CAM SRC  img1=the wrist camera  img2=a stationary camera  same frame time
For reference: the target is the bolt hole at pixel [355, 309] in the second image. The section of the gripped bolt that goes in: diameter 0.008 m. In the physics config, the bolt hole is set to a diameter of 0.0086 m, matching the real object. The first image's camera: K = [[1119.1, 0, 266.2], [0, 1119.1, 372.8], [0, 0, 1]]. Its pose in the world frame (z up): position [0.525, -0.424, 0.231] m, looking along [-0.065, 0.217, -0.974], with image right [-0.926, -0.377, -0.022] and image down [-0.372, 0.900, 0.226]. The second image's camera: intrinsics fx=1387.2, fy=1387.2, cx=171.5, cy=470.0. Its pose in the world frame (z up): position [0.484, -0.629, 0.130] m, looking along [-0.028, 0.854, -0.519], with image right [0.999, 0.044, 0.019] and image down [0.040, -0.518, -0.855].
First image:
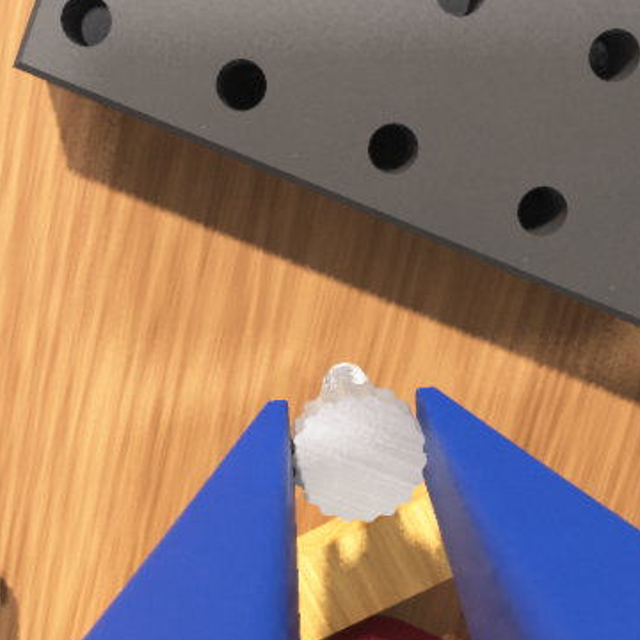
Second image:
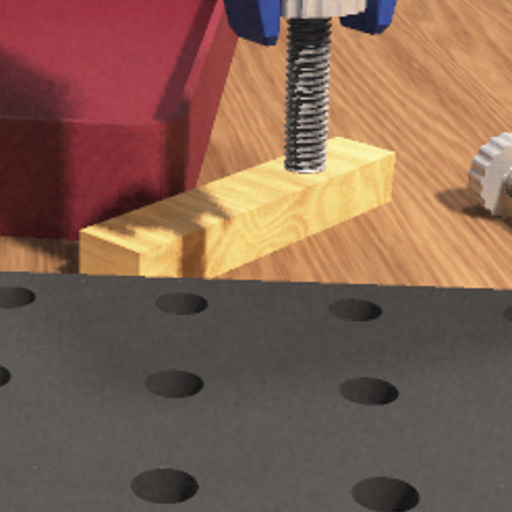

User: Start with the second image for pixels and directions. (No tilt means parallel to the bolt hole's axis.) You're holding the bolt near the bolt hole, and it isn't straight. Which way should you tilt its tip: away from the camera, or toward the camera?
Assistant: away

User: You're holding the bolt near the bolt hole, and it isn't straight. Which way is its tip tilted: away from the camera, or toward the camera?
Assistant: toward

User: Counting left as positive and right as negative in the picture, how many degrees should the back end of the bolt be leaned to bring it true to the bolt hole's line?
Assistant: -3°

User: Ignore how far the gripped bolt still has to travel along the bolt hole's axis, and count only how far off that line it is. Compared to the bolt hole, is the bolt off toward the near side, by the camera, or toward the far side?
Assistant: Toward the far side, 38.3 mm.

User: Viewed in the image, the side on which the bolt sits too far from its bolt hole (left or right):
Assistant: Left

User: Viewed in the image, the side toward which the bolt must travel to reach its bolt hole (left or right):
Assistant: Right
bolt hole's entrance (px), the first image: (393, 148)
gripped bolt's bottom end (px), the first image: (345, 384)
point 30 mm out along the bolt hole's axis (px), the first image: (411, 155)
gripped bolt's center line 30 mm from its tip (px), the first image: (357, 449)
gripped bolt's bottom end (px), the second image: (305, 168)
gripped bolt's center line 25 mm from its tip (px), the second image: (309, 25)
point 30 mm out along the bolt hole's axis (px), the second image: (373, 125)
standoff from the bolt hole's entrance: 9.8 mm
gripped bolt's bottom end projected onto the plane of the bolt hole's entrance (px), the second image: (301, 219)
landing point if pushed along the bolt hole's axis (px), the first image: (342, 371)
